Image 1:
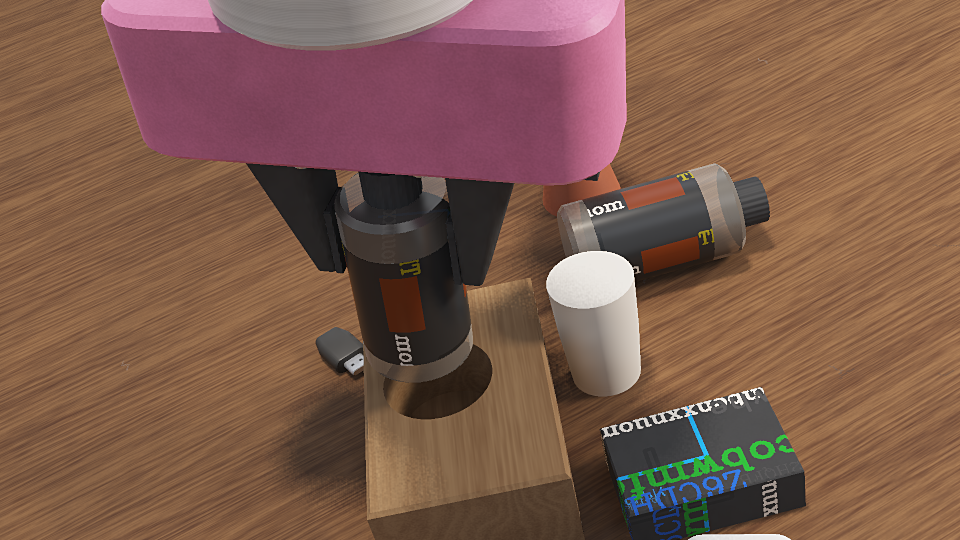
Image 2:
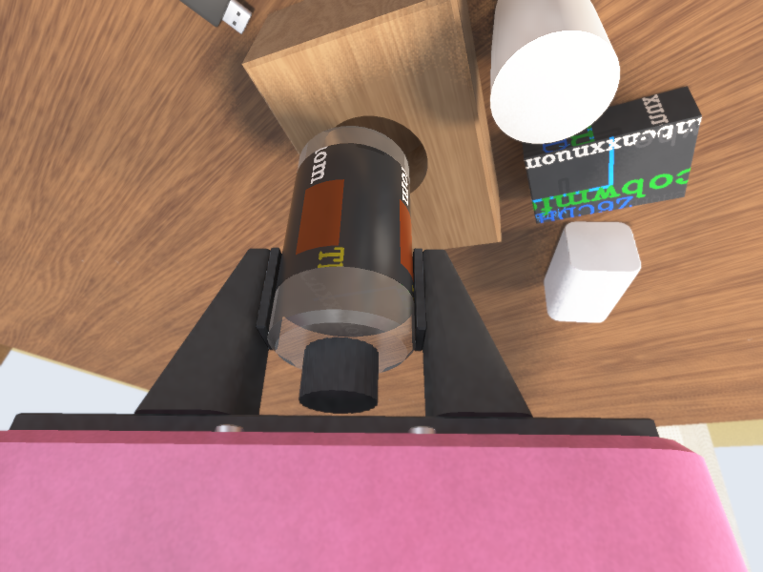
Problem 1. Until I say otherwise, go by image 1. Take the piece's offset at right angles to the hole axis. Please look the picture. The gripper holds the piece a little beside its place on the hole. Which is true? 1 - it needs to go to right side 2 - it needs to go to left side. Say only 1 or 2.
1
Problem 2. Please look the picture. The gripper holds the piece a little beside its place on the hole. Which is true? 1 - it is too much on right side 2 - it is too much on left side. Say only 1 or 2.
2
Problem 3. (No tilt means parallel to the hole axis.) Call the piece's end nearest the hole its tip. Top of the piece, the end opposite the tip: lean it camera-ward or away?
Away
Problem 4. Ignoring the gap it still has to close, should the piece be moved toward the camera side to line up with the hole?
Yes
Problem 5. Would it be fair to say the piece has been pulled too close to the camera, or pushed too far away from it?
pushed
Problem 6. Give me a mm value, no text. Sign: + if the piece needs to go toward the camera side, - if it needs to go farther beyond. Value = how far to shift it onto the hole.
6.7
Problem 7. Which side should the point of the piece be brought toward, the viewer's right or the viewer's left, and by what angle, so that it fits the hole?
The viewer's right, 5°
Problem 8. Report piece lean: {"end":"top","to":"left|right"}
{"end":"top","to":"right"}
